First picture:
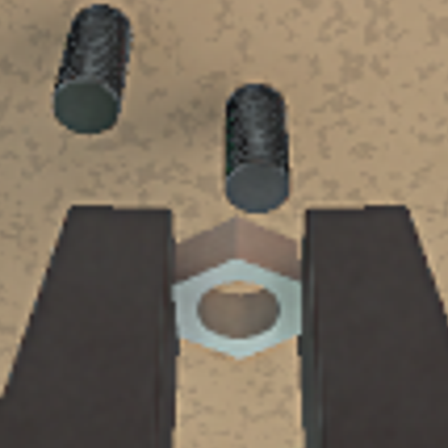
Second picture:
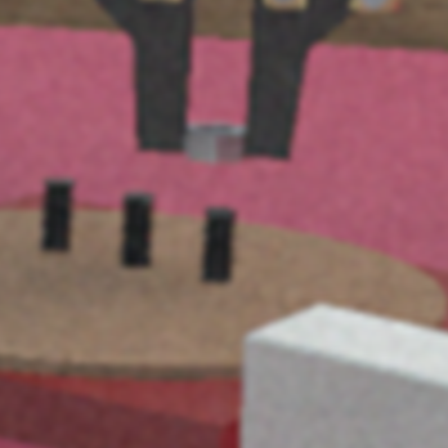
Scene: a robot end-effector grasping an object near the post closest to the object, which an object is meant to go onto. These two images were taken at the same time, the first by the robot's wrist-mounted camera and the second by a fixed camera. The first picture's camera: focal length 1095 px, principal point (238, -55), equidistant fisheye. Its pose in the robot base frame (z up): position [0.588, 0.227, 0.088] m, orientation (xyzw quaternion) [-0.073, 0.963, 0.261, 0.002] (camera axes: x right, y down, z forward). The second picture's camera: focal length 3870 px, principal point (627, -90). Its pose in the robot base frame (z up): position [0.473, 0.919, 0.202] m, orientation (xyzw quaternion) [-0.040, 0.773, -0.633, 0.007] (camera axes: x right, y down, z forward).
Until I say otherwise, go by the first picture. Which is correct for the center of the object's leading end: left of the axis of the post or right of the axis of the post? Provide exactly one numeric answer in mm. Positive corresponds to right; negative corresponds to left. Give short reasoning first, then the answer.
Leading end at (238, 265), post at (257, 189)
Gap along the axis ≈ 9.0 mm
Pushed straight on, it lands at (238, 195)
Its miss has a component of 19.0 px left
Scale that way ≈ 11.6 px/mm
Offset = 19.0 / 11.6 = 1.6 mm
So: -1.6

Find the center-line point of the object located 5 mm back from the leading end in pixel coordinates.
(238, 309)

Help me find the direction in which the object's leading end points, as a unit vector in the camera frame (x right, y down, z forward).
[0.00, -0.44, 0.90]

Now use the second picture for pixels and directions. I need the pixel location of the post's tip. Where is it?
(220, 209)

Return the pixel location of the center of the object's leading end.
(214, 157)

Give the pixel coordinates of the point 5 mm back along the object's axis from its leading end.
(215, 128)

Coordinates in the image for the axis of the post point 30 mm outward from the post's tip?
(231, 35)

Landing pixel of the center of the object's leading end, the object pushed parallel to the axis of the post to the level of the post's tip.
(210, 209)
